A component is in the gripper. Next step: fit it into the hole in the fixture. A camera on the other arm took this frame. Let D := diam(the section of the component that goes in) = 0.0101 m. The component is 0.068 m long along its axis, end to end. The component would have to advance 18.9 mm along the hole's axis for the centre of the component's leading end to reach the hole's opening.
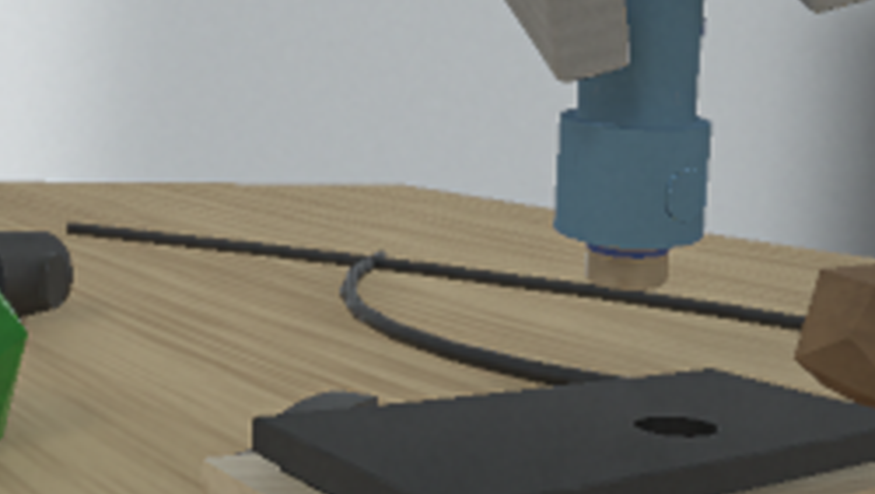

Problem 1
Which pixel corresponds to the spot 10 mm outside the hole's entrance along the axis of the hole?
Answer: [682, 349]

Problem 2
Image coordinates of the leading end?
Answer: [625, 279]

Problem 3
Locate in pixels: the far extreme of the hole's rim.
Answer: [676, 416]

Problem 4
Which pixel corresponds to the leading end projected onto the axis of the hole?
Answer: [688, 278]

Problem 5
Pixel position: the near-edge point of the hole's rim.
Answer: [677, 436]

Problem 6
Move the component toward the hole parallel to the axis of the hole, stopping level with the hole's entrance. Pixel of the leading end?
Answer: [615, 431]

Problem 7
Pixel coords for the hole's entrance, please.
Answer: [677, 426]

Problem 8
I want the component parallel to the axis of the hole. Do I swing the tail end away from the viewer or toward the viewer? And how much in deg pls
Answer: Away, 7.8°

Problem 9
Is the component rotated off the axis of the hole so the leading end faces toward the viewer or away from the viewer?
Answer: Away

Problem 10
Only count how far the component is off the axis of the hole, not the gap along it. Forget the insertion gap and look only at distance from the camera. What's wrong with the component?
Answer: Too close to the camera.

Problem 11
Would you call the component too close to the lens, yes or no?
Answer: Yes
